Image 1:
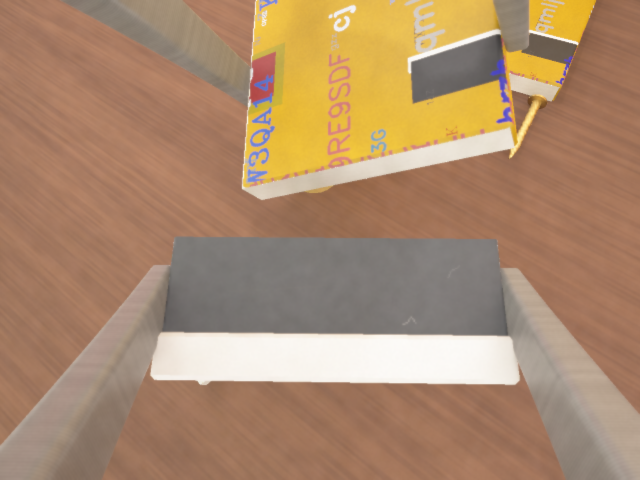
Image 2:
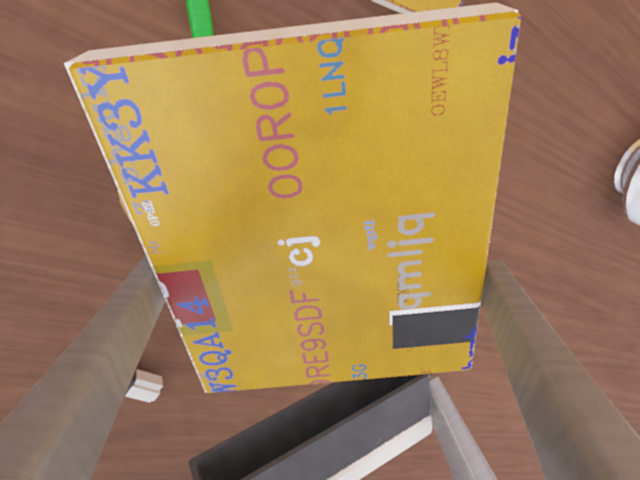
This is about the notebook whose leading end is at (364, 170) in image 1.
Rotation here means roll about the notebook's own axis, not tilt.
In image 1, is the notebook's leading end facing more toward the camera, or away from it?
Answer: toward
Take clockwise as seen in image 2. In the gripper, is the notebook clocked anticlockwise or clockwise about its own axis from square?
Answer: anticlockwise
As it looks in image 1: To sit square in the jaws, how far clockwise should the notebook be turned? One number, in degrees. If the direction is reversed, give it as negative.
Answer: -2
